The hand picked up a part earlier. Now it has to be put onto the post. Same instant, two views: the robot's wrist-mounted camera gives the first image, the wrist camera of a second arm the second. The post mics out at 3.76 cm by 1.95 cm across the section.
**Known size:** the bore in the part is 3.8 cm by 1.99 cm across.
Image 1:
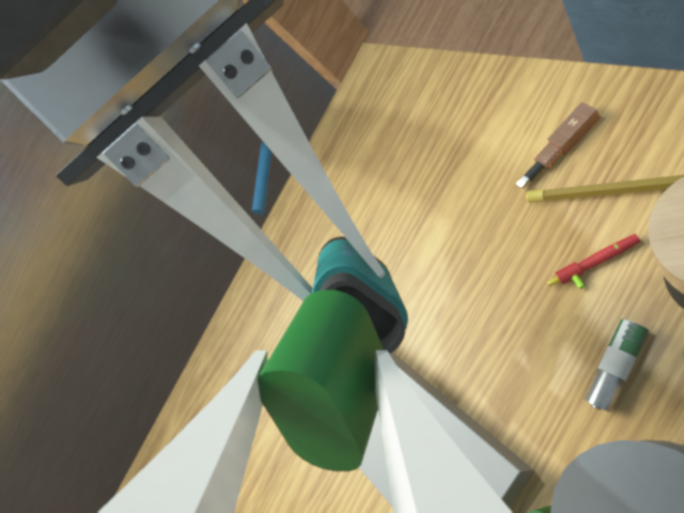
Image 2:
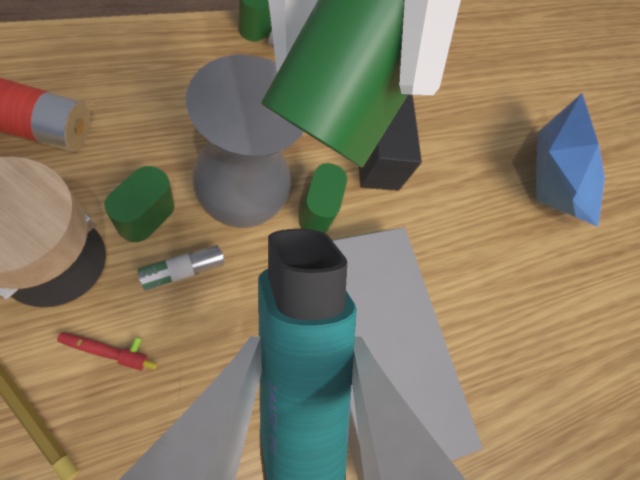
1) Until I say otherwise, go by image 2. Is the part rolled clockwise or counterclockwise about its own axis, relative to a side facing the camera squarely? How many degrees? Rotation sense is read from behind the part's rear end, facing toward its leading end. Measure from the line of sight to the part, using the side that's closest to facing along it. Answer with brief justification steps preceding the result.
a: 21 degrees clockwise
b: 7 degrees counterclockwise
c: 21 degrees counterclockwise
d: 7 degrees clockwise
Across its leading end, its midline runs from (280, 116) to (353, 162)
Square to the camera, that would run from (277, 114) to (354, 162)
So it's rolled about 21° clockwise
So: a
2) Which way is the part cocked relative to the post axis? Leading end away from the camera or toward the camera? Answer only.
toward
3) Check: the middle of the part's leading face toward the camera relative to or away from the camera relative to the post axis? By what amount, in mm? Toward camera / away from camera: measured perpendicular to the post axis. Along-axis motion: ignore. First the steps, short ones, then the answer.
Image 2: leading end at (316, 138), post at (304, 247)
Image 1: leading end at (346, 340), post at (362, 319)
Let g be the gap along the axis, d the offset away from image 2's camera, and s the offset to the right in image 2
s ≈ 2.3 mm
In image 2 it looks 27.6 mm out along the axis: 0.94 g + 0.34 d = 27.6
In image 1 it looks 5.8 mm out along the axis: 0.34 g + 0.8 d + 0.49 s = 5.8
Solving: g = 32.2 mm, d = -7.8 mm
So: toward, 7.8 mm
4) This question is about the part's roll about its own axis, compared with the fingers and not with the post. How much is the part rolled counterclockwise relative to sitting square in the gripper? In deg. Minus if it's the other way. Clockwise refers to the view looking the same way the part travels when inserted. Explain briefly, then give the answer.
Across its leading end, its midline runs from (280, 116) to (353, 162)
Square in the fingers, that would run from (289, 122) to (346, 157)
So it's rolled about 22° counterclockwise
So: 22
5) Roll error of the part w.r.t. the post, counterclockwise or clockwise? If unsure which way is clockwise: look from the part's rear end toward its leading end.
clockwise
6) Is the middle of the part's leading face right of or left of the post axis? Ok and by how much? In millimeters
right, 2.3 mm
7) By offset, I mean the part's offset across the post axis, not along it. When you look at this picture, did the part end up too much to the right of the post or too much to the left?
right
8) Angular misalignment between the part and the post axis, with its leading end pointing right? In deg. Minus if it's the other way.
-30
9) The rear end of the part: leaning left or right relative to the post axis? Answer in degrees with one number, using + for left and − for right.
-30
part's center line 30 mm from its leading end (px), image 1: (313, 416)
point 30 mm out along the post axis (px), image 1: (367, 350)
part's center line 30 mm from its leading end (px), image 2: (381, 29)
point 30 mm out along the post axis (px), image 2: (307, 143)
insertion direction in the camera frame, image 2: [-0.03, 0.95, 0.32]
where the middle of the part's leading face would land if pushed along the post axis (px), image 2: (312, 257)
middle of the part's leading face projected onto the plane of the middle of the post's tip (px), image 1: (344, 308)
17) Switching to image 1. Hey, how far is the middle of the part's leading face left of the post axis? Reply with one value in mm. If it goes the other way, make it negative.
6.3
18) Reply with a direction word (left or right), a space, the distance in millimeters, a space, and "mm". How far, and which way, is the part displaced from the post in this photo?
left 6.3 mm
